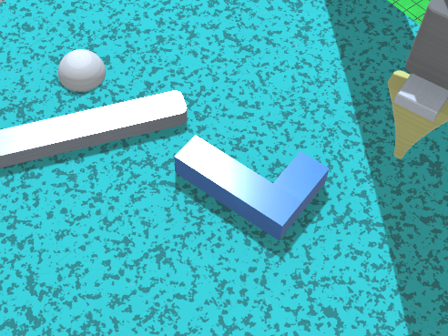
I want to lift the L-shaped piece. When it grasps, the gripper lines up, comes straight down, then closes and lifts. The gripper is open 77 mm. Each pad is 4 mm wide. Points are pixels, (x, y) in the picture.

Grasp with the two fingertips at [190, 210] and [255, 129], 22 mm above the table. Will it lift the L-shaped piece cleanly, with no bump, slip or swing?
No
